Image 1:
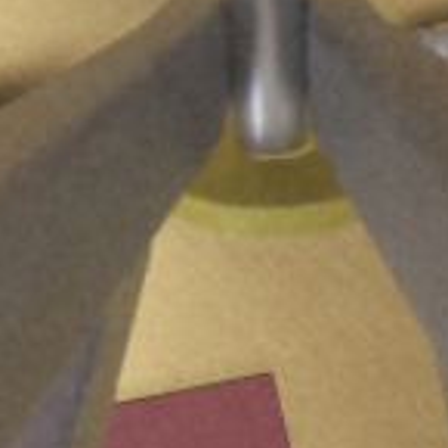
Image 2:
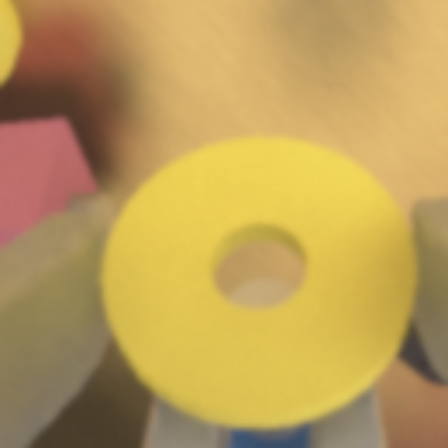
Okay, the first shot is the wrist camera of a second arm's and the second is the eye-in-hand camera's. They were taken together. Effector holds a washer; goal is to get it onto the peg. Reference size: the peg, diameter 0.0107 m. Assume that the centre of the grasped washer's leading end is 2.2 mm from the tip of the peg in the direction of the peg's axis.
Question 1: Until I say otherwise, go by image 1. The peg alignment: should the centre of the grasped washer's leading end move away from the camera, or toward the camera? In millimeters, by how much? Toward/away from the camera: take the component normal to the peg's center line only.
Toward, 3.7 mm

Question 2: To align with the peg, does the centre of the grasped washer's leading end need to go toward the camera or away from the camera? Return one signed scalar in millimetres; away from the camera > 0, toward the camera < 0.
-3.7
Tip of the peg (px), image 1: (272, 138)
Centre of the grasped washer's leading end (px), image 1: (276, 140)
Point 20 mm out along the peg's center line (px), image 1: (278, 263)
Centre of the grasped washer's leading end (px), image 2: (260, 282)
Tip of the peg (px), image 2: (264, 317)
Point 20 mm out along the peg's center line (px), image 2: (255, 235)
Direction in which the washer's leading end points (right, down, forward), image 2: [0.04, 0.52, 0.85]
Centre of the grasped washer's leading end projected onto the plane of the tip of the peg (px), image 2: (261, 290)
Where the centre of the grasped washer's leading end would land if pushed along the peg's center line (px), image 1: (276, 126)
